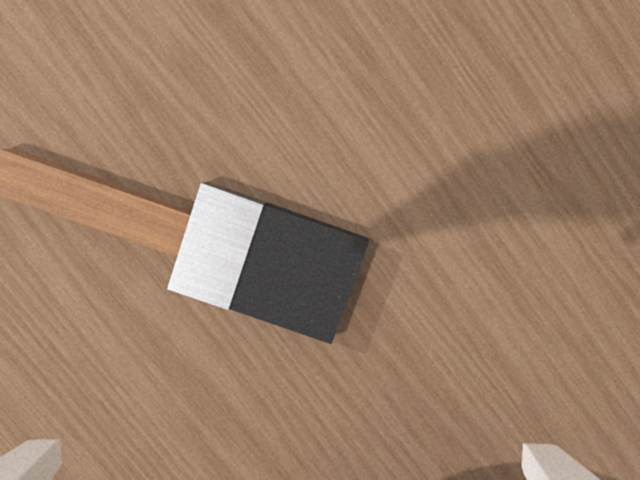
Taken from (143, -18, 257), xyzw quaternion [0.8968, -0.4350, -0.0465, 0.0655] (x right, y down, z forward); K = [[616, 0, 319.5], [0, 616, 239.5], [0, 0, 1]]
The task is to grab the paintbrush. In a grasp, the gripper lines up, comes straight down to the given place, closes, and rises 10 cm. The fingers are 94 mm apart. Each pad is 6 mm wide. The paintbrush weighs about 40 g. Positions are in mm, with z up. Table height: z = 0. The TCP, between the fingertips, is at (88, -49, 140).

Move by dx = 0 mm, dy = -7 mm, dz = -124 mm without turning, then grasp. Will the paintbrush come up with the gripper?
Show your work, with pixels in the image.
Open fingertips: (209, 308) and (442, 309)
Their height above the table: 16 mm
Way in: clear.
Between the pads: nothing. They close 3 mm short of it.
Answer: No.

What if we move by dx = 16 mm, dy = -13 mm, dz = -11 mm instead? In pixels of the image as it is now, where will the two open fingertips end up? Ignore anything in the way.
(171, 409) and (602, 412)
